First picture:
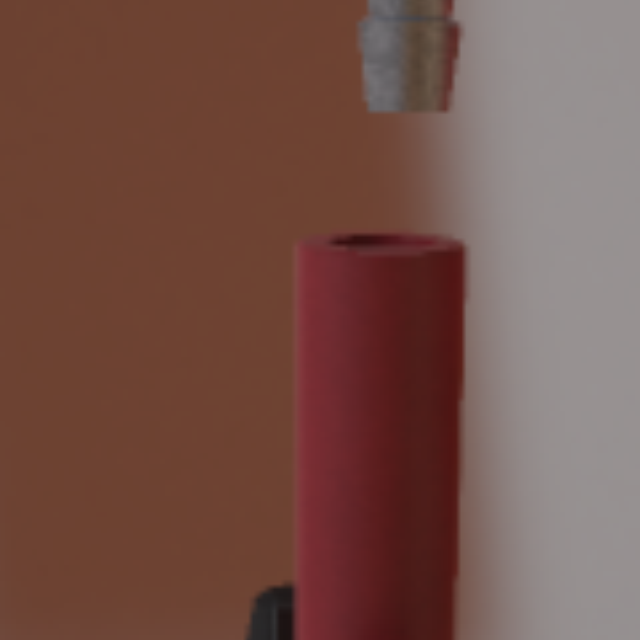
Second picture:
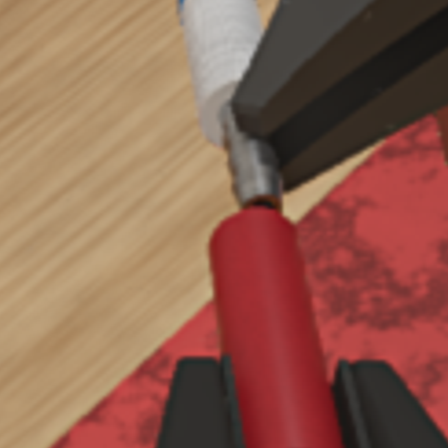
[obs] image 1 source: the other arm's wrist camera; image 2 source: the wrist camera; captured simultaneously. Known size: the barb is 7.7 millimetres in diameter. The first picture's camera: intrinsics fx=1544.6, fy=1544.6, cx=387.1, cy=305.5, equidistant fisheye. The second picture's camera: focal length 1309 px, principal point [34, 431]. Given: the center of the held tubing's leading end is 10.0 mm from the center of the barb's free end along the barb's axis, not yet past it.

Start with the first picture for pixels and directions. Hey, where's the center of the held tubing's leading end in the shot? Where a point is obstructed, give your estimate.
[381, 241]
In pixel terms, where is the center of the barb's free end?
[408, 111]
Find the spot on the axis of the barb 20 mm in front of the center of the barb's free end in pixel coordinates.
[401, 376]
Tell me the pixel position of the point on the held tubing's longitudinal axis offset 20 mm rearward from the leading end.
[377, 494]
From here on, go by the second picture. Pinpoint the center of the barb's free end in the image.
[262, 210]
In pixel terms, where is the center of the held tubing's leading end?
[253, 244]
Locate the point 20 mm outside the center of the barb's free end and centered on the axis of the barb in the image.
[279, 292]
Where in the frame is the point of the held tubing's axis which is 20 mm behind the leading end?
[268, 335]
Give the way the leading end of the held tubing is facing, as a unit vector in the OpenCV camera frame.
[0.02, -0.69, 0.72]
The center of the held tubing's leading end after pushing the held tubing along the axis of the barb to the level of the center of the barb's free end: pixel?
[245, 205]
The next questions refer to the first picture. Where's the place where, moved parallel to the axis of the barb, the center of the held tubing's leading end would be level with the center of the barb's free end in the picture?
[384, 110]
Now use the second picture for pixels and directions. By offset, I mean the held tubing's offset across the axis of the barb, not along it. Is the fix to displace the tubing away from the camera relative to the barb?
Yes
